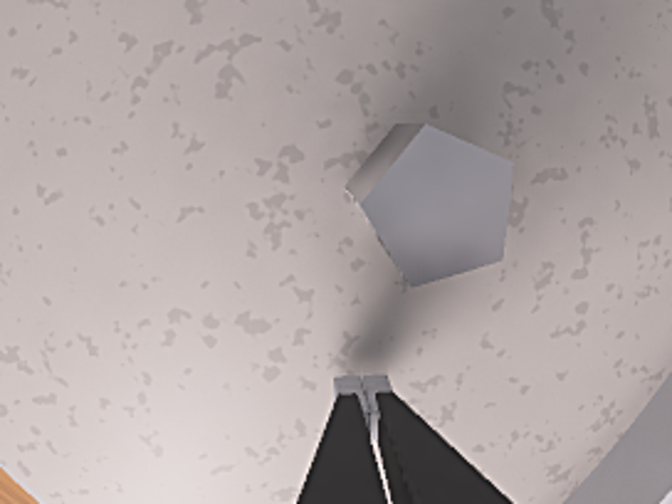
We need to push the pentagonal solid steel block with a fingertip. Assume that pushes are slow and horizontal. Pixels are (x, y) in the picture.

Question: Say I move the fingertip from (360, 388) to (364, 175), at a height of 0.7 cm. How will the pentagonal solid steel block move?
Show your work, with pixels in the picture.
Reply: In the picture, it goes mostly up.
The center of mass is at (426, 198). Projected to the push's height, it's at (418, 193).
The push's line passes left of the center of mass.
Pushing up, left of the center of mass, turns it clockwise.
Answer: It slides, and turns clockwise by about 45° (seen from above).
